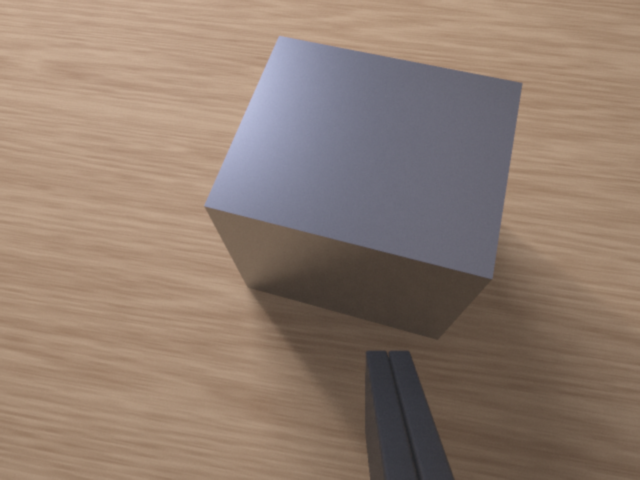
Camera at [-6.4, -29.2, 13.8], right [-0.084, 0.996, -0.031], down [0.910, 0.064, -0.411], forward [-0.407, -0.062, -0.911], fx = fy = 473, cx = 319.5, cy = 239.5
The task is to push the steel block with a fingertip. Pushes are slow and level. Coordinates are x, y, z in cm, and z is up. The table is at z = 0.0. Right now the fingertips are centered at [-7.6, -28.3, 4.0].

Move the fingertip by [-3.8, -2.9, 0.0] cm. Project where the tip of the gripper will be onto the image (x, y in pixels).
[266, 208]

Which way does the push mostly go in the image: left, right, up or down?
up

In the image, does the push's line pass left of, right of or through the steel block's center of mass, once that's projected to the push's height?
Left of it

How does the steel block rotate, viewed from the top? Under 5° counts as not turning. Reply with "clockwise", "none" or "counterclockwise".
clockwise

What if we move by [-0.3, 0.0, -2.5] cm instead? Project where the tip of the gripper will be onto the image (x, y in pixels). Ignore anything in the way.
[376, 388]
